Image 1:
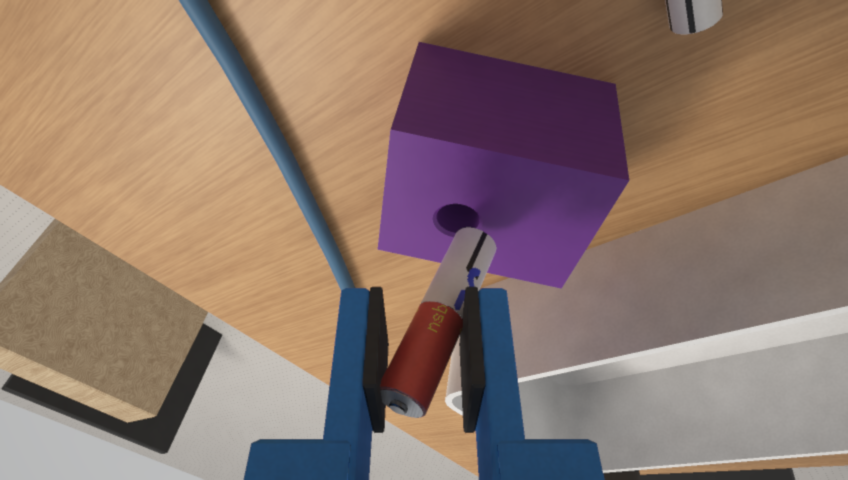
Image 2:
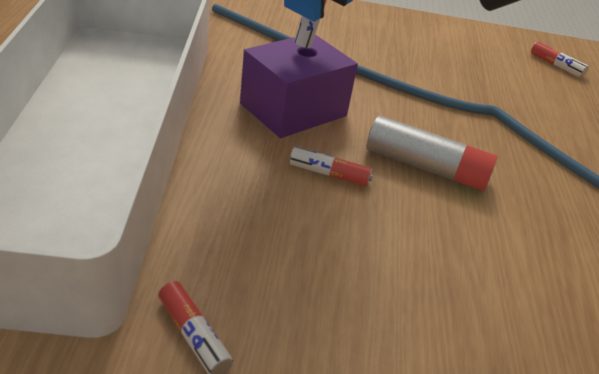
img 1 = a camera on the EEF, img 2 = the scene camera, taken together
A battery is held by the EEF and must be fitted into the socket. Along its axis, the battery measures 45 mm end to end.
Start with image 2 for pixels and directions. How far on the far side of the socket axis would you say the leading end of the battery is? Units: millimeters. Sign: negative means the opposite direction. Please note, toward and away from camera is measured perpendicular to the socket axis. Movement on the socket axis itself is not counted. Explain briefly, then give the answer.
Image 2: tip at (302, 44), socket at (307, 51)
Image 1: tip at (475, 242), socket at (457, 221)
Let g be the gap along the axis, d the offset away from image 2's camera, and s the offset to the right in image 2
s ≈ -3.4 mm
In image 2 it looks 3.5 mm out along the axis: 0.89 g + 0.45 d = 3.5
In image 1 it looks 5.2 mm across the axis (right is positive): -0.73 d - 0.68 s = 5.2
Solving: g = 5.9 mm, d = -4.0 mm
So: -4.0
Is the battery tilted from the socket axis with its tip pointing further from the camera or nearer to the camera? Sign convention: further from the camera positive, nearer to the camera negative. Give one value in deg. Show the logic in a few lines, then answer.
If it were straight, the battery would be seen about 64° from end-on
It's seen about 74° from end-on
Its tail end leans 74 - 64 = 10° further from the camera, so its tip points nearer to the camera
So: -10
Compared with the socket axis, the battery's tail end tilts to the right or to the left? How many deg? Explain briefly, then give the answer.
Tip at (302, 44)
10 mm back along its center line: (307, 28)
If it were straight, that would be at (304, 28)
The difference has a component of 2.9 px to the right
At about 1.75 px/mm, that's 2.9 / 1.75 = 1.7 mm
Its tail end leans asin(1.7 / 10) = 10° that way, so its tip points to the left
So: right, 10 degrees
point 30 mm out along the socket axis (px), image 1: (441, 324)
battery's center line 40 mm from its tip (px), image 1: (408, 385)
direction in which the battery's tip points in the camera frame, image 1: [0.39, -0.69, 0.61]
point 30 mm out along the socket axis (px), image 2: (314, 3)
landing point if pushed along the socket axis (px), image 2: (301, 53)
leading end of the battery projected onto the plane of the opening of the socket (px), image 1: (478, 224)
